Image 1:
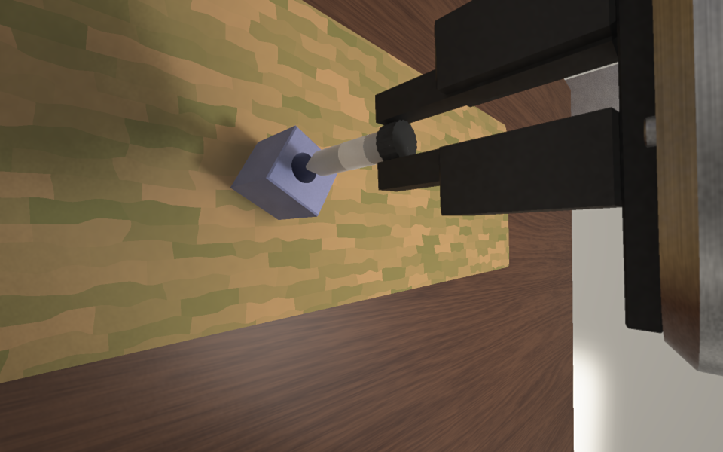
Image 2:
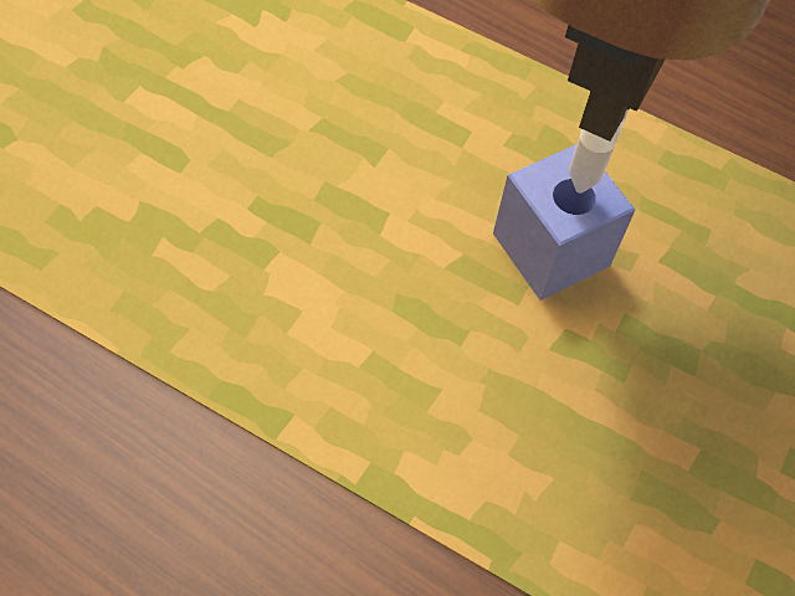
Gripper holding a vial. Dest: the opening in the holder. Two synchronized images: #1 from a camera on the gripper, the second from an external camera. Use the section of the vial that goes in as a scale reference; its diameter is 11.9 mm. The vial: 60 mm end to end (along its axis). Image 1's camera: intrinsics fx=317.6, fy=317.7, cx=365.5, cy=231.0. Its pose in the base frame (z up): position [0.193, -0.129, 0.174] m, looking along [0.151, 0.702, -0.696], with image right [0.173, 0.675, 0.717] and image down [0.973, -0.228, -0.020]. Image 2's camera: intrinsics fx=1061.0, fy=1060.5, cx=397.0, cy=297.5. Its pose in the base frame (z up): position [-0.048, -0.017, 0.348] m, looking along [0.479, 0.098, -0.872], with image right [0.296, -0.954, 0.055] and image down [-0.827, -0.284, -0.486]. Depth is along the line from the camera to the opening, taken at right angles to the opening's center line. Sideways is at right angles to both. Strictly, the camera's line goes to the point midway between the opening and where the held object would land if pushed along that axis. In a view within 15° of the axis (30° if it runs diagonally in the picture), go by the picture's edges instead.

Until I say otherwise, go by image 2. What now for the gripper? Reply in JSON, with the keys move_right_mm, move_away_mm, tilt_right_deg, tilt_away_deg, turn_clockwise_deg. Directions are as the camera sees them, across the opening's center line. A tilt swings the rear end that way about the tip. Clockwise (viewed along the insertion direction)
{"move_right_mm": -1.0, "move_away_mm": -0.3, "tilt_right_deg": 0, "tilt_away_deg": 0, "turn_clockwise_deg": 0}
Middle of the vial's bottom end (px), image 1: (308, 167)
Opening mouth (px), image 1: (304, 168)
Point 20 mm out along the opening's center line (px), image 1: (329, 161)
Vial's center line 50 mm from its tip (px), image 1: (385, 146)
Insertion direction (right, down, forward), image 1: [-0.72, 0.02, 0.70]
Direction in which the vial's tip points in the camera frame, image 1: [-0.72, 0.02, 0.70]
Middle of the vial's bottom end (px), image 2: (579, 189)
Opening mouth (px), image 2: (574, 196)
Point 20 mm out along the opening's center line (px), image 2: (586, 163)
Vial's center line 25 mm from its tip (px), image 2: (595, 146)
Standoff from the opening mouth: 4.5 mm
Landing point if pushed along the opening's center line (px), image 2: (577, 197)
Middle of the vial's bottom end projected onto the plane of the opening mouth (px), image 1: (303, 168)
